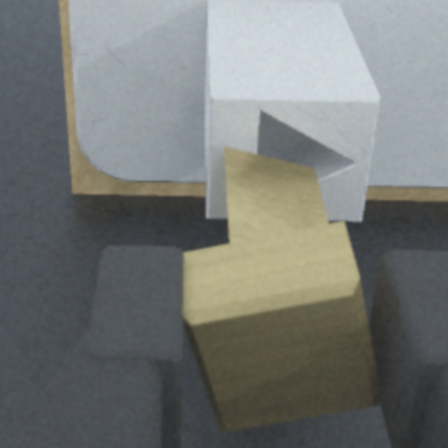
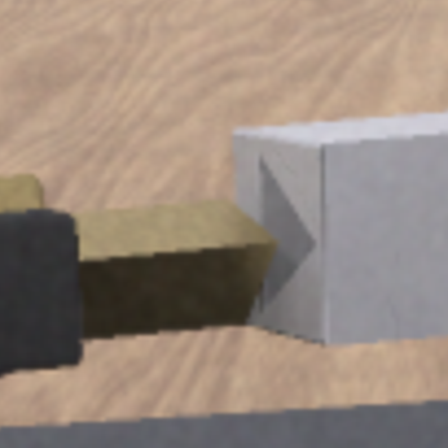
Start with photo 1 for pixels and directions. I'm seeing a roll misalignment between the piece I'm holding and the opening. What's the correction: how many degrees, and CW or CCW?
15° CW

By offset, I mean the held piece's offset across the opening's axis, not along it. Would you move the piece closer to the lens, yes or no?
Yes

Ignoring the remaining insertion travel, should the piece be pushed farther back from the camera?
No.

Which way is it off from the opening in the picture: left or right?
Left

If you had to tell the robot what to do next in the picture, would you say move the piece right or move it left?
I'd say move it right.

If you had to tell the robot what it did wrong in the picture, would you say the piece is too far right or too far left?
I'd say it's too far left.
